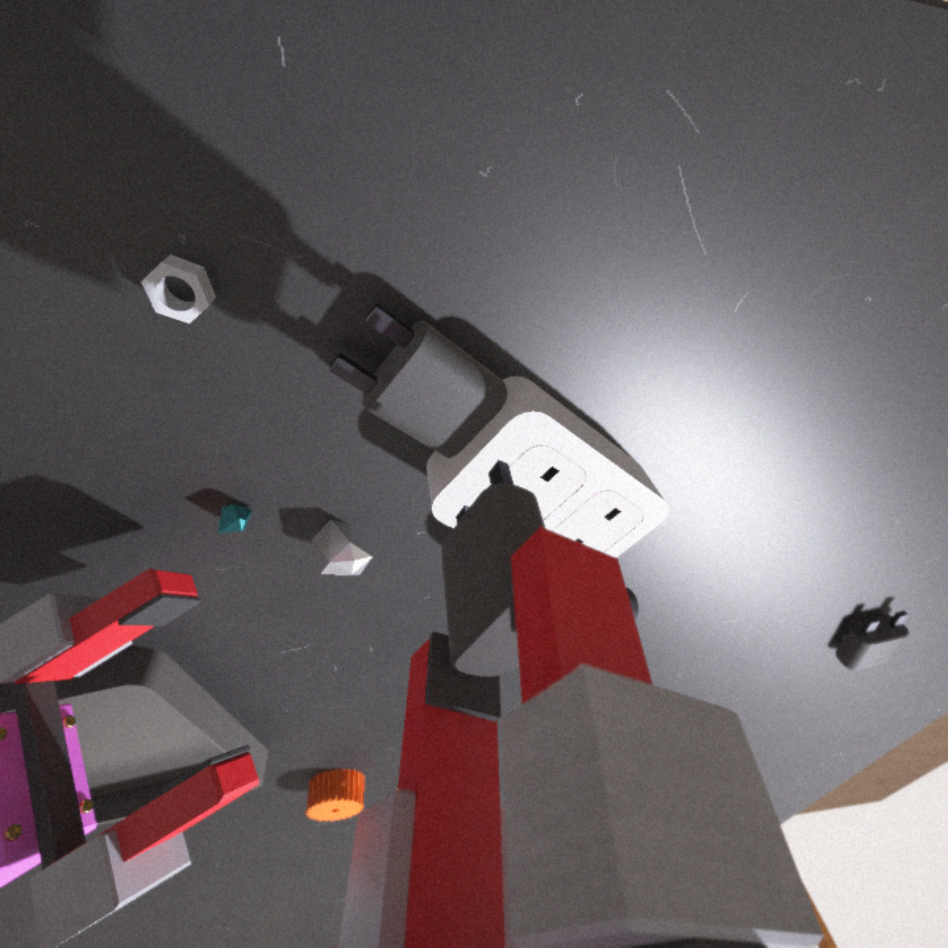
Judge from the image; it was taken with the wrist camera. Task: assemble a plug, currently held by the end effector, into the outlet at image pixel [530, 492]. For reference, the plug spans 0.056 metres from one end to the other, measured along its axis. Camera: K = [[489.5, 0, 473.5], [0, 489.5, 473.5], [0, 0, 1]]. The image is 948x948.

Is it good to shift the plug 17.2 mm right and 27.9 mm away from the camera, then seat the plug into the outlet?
Not yet. Tilt the plug's tail end 3° right, pivoting on its tip. Twist it 11° clockwise, as seen from its tail end. Then make that move, and slide it straight in.
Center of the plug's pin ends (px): (480, 490)
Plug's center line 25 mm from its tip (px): (491, 546)
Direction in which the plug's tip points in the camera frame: [-0.12, -0.65, 0.75]
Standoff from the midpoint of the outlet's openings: 20.9 mm
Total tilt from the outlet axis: 3°
